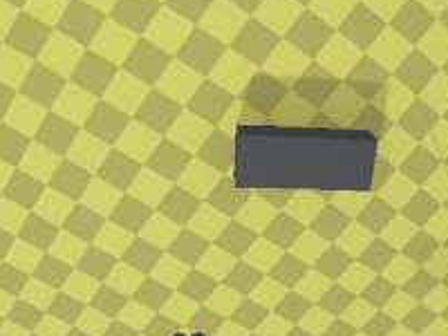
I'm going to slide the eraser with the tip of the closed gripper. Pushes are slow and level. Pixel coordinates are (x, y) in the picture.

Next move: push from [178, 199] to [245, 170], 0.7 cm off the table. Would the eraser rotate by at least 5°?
No.
